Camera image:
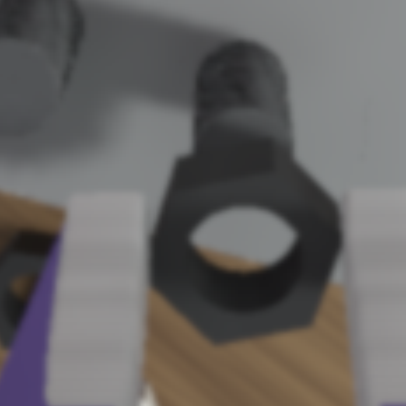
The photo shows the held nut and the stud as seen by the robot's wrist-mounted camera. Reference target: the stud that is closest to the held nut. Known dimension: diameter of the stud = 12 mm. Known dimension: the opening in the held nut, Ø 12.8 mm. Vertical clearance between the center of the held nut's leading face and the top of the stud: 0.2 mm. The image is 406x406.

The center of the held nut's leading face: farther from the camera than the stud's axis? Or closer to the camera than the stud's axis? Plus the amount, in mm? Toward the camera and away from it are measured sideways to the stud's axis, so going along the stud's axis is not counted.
farther, 8 mm
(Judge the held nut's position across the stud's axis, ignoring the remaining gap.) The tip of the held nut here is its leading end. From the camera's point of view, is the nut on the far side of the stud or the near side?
The far side
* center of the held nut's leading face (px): (243, 221)
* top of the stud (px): (243, 156)
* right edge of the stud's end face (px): (294, 156)
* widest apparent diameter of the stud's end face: 102 px
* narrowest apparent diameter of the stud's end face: 94 px
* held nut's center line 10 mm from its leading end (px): (244, 260)
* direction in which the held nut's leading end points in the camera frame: [0.00, -0.41, 0.91]
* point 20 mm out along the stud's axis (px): (244, 234)
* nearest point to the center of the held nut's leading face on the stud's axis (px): (243, 157)
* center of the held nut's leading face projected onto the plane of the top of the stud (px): (243, 220)
